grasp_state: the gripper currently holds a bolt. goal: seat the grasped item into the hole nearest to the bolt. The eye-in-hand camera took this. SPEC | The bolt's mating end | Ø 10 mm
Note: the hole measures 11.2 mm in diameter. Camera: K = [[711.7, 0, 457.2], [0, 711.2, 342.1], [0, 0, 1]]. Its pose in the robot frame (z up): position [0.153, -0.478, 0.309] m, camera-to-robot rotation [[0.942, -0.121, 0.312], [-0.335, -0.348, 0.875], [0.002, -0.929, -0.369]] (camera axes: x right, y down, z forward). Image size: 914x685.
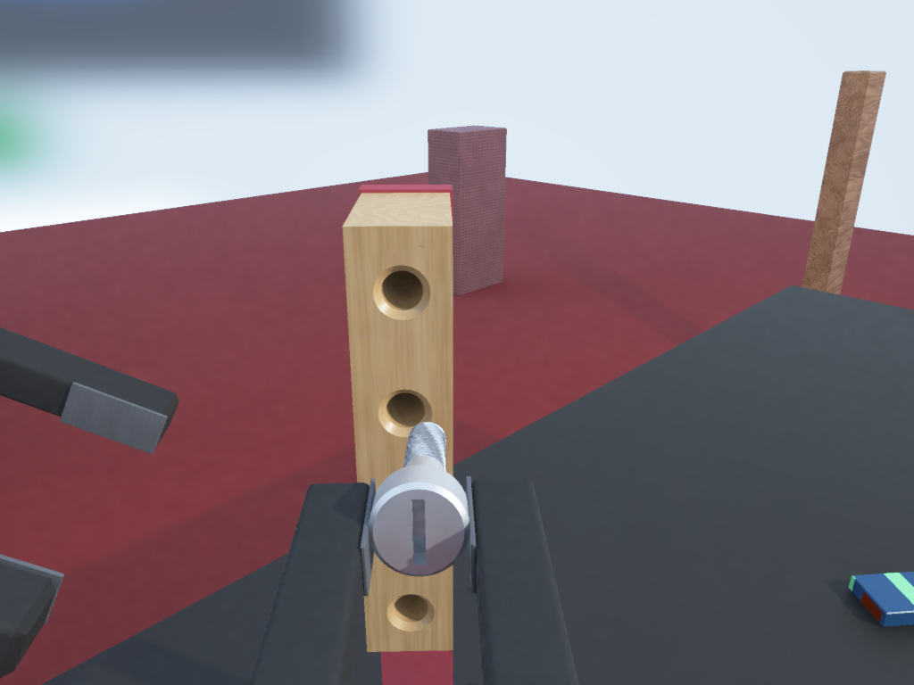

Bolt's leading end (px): (427, 439)
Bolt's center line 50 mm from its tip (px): (419, 523)
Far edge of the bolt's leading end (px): (426, 456)
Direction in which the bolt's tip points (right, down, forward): [-0.01, -0.19, 0.98]
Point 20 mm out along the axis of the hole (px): (401, 449)
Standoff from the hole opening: 16.7 mm
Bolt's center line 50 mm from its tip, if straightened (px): (423, 566)
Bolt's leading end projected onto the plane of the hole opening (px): (428, 409)
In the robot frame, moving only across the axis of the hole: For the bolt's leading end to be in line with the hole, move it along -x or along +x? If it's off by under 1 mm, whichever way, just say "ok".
-x
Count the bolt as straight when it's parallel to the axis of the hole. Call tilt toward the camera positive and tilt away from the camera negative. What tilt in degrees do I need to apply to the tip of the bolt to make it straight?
+11°
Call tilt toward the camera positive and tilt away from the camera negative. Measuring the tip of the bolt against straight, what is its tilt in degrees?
-11°
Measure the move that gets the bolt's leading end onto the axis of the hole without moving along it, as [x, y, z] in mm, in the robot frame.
[-6.1, 2.0, -1.1]
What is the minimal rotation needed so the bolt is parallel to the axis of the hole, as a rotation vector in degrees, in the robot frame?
[10, -3, 1]
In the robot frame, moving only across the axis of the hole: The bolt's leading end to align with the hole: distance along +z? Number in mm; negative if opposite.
-1.1
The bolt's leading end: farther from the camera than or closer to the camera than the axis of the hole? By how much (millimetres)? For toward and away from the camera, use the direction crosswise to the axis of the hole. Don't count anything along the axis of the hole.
Closer, 1.6 mm
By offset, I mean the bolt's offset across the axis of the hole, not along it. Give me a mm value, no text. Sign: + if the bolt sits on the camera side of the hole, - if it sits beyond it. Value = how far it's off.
1.6
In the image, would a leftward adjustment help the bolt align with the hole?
Yes
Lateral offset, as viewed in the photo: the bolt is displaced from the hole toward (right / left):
Right
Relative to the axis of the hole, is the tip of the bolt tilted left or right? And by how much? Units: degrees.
Right, 2°
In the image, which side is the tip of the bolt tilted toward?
Right
